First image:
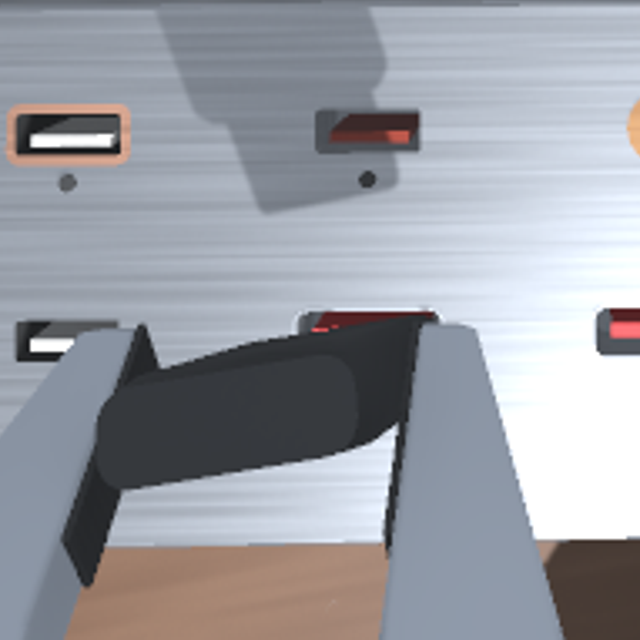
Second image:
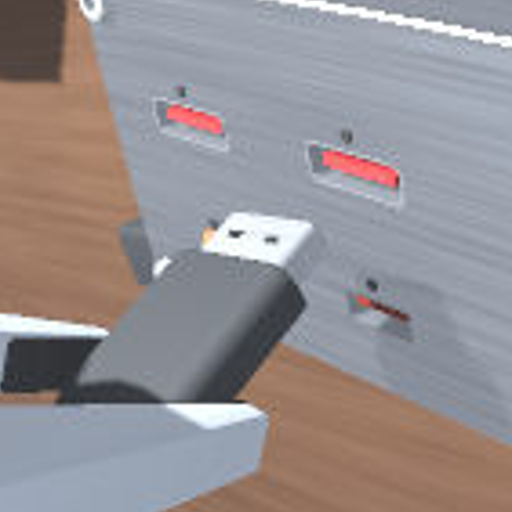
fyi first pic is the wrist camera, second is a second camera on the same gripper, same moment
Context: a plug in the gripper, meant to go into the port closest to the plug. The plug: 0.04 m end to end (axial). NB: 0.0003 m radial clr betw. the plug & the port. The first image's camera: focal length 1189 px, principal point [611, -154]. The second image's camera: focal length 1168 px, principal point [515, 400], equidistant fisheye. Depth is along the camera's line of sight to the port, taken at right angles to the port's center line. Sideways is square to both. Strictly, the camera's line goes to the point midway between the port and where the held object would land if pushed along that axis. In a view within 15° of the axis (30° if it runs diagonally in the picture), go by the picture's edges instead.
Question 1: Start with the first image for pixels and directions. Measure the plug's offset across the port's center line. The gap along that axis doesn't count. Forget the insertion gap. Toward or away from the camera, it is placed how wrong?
Too much toward the camera

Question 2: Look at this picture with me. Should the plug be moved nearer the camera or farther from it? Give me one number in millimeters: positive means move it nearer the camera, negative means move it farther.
-2.7 mm

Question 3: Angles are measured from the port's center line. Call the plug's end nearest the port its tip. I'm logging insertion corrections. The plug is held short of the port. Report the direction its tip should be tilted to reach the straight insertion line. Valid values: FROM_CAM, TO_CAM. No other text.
TO_CAM

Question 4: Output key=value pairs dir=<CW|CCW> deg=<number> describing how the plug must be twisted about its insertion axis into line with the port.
dir=CW deg=9

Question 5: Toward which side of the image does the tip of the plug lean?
Right

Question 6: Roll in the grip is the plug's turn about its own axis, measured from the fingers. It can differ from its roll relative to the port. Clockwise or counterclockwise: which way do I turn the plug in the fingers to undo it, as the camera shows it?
clockwise
